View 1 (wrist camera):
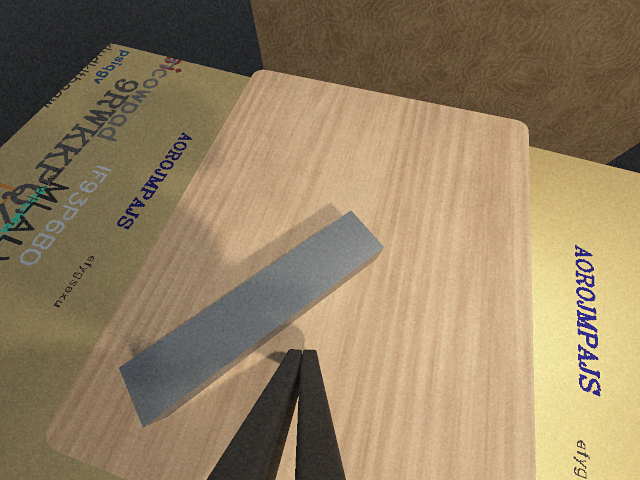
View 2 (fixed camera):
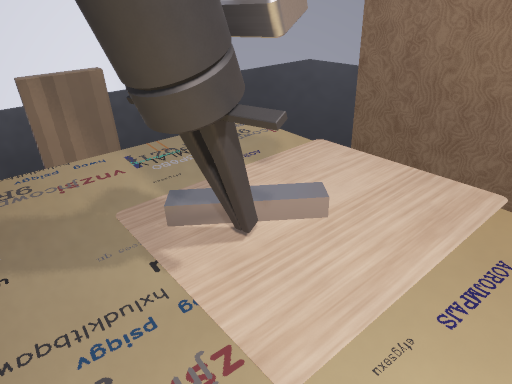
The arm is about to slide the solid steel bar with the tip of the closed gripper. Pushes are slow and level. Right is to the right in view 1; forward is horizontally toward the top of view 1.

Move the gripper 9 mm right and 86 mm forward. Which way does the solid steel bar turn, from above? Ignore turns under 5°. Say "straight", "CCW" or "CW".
CCW

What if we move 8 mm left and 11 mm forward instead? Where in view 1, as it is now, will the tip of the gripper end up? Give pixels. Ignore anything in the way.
[288, 343]

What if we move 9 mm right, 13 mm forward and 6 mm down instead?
[318, 340]
